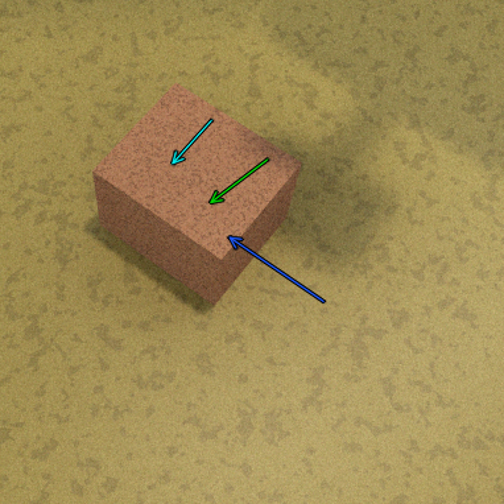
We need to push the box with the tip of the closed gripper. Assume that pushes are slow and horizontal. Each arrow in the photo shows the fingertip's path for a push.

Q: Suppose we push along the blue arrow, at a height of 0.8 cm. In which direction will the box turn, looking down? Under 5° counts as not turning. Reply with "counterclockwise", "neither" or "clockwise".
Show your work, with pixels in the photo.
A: The push goes from [323, 301] to [230, 237].
In the photo, it goes mostly left.
The center of mass is at [195, 195]. Projected to the push's height, it's at [194, 213].
The push's line passes through the center of mass.
Pushing left, through the center of mass, slides it with almost no turn.
Answer: neither
